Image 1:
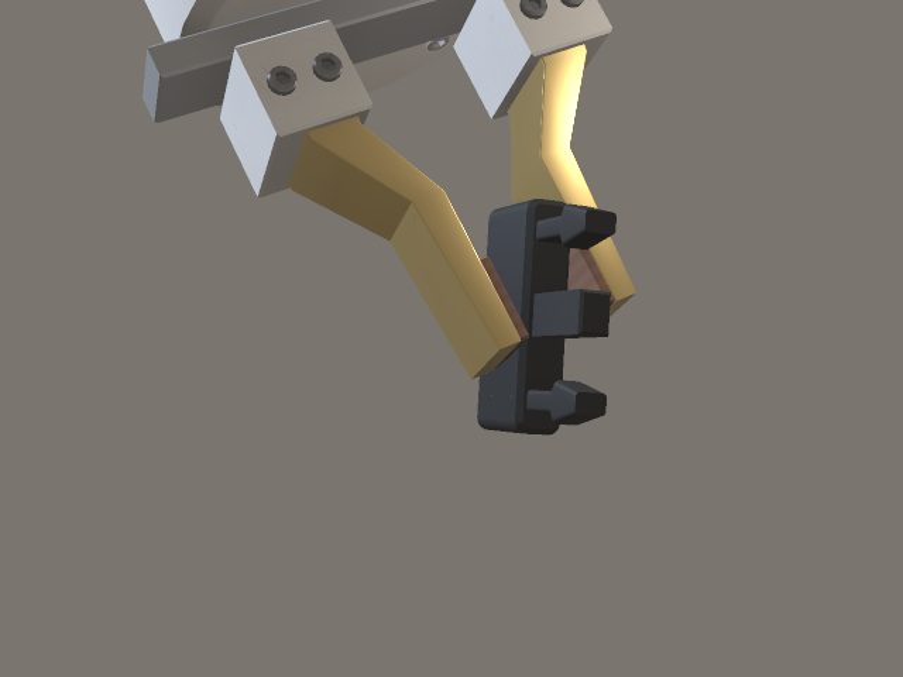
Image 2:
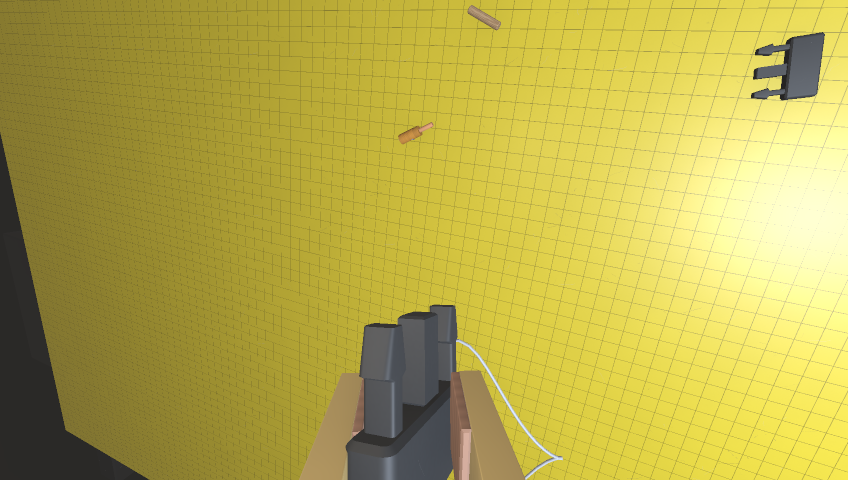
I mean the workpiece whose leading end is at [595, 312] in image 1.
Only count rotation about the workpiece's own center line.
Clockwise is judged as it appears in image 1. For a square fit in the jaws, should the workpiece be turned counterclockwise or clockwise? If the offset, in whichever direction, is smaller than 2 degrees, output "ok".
Counterclockwise
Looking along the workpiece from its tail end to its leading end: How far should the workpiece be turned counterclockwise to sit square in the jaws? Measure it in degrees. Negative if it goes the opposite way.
-24
